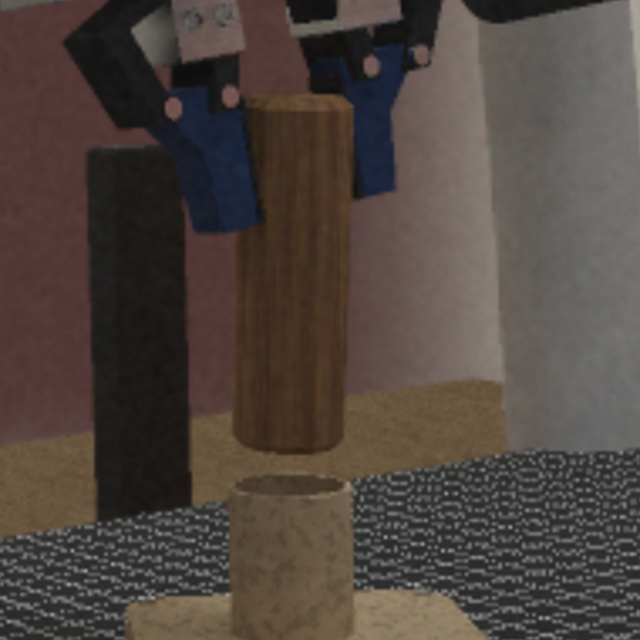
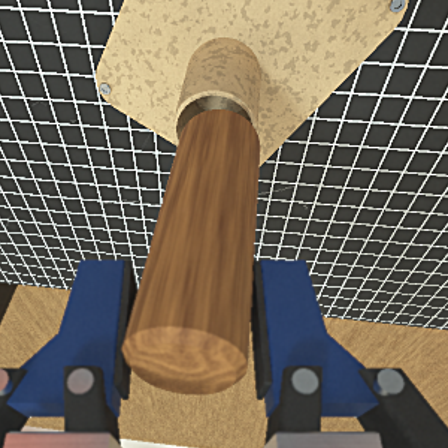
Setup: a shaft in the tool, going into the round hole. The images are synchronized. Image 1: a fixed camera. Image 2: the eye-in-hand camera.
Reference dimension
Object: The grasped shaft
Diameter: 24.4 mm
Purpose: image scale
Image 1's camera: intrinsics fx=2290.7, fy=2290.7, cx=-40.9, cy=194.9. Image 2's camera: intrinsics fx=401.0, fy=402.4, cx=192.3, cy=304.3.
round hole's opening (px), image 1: [289, 484]
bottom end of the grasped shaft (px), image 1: [287, 444]
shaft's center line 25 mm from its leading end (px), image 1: [290, 331]
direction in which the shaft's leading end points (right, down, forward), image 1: [-0.01, 0.99, 0.12]
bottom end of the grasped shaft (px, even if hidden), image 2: [219, 145]
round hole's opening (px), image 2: [214, 133]
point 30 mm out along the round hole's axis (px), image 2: [203, 198]
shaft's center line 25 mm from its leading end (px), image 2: [211, 198]
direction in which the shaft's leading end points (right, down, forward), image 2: [0.13, -0.80, 0.59]
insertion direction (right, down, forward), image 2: [0.13, -0.84, 0.53]
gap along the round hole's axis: 9.8 mm
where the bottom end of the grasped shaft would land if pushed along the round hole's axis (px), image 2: [222, 126]
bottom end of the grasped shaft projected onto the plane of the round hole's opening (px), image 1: [288, 488]
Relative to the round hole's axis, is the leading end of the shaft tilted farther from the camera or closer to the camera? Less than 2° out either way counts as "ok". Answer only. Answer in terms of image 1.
farther
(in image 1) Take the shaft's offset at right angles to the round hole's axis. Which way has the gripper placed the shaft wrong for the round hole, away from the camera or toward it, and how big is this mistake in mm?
Toward the camera, 3.6 mm.
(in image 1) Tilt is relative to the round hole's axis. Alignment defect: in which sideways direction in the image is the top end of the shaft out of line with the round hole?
Right
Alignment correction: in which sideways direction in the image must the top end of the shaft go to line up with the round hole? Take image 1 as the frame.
Left
